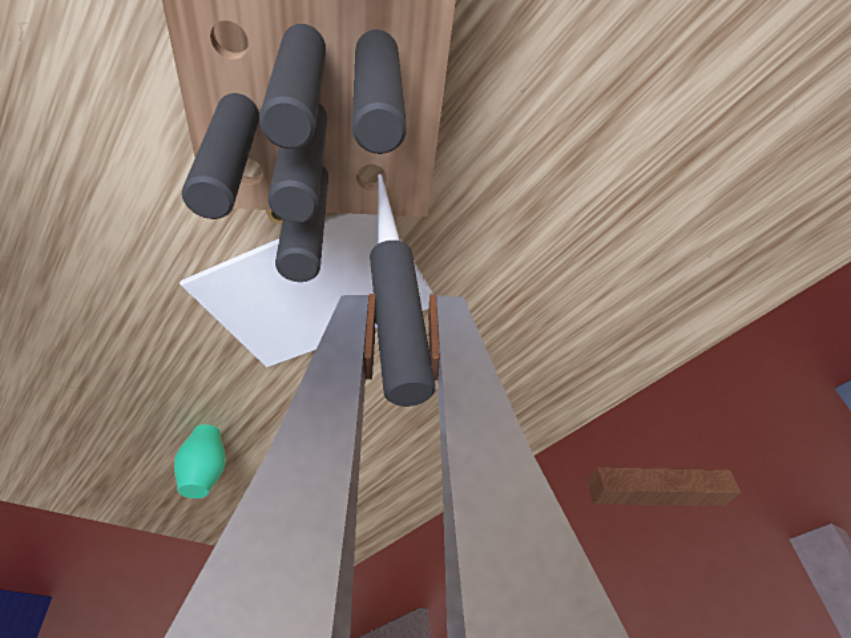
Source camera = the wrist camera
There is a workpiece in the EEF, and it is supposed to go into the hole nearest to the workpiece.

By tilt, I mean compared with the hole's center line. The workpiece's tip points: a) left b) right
a

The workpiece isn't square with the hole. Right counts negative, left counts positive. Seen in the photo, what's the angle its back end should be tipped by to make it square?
3.7°

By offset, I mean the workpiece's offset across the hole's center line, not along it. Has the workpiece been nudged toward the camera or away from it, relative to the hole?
Toward it

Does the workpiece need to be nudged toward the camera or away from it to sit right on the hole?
Away from it

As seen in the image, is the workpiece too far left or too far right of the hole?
Too far right

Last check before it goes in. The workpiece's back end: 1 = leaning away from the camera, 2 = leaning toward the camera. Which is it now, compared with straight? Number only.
1

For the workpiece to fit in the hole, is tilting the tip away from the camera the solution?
Yes
